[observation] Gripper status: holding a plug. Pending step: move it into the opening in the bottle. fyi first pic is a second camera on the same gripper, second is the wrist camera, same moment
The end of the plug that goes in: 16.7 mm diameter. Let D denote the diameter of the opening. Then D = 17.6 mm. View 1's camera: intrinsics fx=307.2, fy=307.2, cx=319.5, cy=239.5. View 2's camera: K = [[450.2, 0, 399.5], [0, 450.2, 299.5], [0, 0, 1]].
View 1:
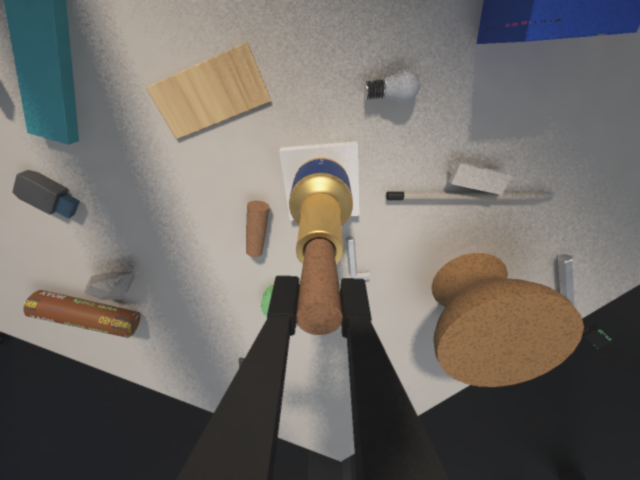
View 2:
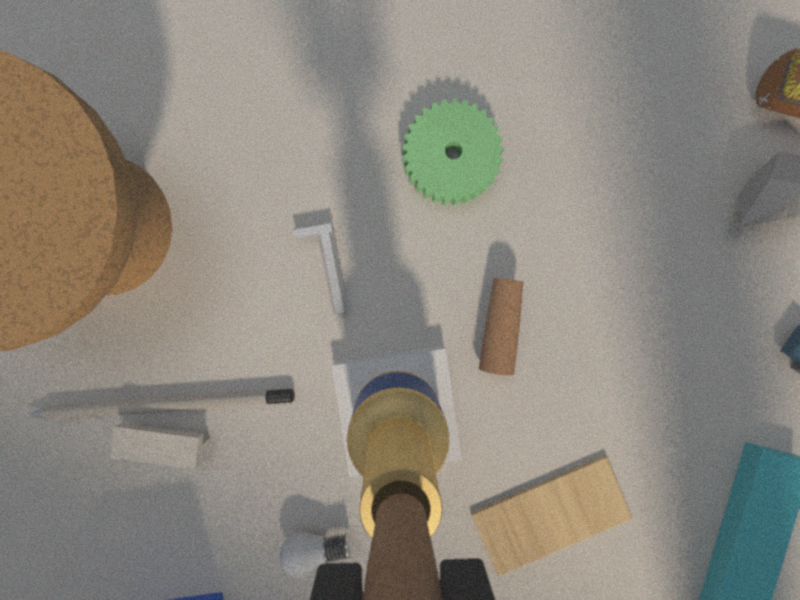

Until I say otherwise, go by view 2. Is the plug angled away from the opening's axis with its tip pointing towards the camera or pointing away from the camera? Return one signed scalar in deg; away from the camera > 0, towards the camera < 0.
0.5

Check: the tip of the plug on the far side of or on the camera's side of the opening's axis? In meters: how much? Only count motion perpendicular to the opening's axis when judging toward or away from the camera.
0.002 m to the far side

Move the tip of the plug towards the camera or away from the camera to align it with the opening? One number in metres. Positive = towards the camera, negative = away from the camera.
0.002

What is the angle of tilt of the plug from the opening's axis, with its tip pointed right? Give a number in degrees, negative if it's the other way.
0.8

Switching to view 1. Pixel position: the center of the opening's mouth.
(319, 251)

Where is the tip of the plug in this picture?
(319, 250)

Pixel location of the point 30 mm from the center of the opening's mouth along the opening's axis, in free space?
(318, 290)

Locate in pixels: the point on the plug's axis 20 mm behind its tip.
(319, 275)

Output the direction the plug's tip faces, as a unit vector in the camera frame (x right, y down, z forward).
[0.00, -0.53, 0.85]

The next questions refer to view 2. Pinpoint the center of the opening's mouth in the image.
(400, 509)

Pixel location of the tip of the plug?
(401, 518)

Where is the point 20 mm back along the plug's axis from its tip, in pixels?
(401, 561)

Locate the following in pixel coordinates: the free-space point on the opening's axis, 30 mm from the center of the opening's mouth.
(403, 578)

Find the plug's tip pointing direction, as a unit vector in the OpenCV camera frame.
[0.00, -0.05, 1.00]

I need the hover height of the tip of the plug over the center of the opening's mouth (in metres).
0.002

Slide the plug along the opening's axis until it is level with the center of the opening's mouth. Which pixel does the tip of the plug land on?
(401, 515)

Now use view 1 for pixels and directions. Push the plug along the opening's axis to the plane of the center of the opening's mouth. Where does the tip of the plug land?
(319, 249)
